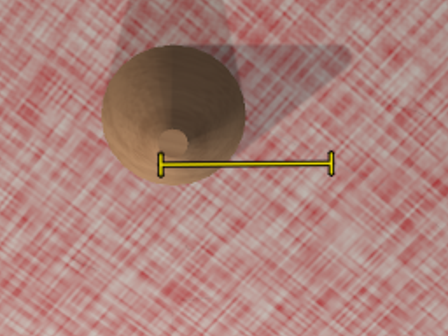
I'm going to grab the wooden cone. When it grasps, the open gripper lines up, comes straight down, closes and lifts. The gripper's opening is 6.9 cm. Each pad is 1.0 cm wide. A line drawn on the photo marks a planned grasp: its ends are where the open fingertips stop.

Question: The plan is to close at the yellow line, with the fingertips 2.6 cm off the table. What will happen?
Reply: A finger hits the wooden cone on the way in.
